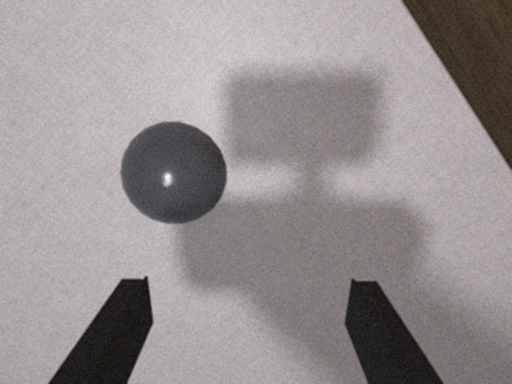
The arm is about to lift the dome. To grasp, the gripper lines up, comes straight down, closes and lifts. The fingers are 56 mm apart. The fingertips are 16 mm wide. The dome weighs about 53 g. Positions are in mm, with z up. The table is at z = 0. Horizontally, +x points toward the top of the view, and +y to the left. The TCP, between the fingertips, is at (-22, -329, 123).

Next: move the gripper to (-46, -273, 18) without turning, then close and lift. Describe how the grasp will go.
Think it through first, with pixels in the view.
Open fingertips: (122, 220) and (208, 221)
Their height above the table: 18 mm
Way in: clear.
The fingers overlap it by 10 mm from their tips.
They meet a corner or a slope.
That's too steep for friction to hold.
Answer: It slips out as the fingers close.
